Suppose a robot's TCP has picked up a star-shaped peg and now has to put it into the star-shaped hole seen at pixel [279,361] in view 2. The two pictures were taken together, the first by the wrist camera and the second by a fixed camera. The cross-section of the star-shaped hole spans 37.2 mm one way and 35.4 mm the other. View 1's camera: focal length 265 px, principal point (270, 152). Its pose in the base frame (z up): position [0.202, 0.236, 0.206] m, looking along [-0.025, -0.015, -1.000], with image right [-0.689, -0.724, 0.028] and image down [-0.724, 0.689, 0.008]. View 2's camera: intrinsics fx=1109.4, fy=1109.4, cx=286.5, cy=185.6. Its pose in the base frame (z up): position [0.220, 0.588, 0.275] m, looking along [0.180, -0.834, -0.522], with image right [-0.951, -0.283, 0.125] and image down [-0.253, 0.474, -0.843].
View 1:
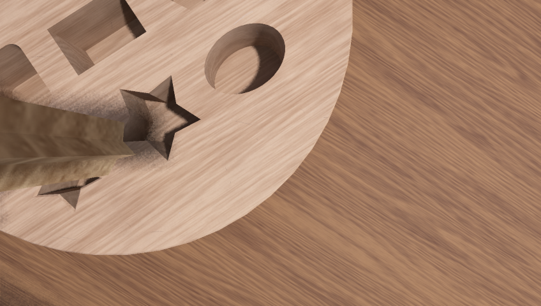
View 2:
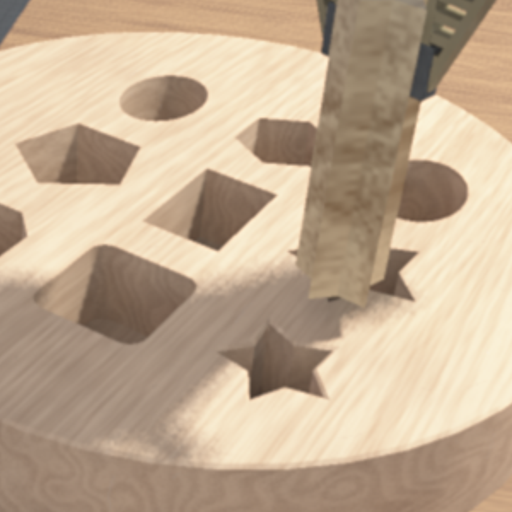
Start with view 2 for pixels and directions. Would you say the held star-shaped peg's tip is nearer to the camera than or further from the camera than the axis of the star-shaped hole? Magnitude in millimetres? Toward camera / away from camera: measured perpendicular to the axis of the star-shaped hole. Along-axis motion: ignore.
Further, 32.6 mm

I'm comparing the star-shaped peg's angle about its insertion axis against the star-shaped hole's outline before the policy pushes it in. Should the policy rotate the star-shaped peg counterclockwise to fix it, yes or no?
Yes.

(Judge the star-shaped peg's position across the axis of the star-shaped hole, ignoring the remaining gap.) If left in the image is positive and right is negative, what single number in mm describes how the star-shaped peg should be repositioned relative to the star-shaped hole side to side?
+14.2 mm

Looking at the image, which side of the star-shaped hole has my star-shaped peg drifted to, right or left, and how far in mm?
Right, 14.2 mm

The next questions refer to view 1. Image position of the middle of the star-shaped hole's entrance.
(64, 176)

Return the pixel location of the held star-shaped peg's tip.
(107, 146)

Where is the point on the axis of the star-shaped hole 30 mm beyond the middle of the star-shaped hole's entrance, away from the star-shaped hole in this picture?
(15, 183)

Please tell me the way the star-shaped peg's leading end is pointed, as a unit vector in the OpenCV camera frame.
[-0.03, -0.01, 1.00]

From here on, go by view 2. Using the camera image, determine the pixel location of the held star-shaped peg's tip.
(338, 280)

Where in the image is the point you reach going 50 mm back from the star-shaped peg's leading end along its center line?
(363, 148)

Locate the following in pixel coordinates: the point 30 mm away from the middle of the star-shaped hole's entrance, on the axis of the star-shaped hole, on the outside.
(291, 284)

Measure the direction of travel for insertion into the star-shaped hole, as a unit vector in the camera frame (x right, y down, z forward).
[-0.13, 0.84, 0.52]

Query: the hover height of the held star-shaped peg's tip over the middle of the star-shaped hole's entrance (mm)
10.9 mm

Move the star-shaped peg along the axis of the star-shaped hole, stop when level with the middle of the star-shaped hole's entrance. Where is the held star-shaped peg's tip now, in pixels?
(333, 306)

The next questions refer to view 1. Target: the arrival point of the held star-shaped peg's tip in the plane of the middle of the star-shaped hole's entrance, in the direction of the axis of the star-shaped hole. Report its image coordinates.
(118, 146)
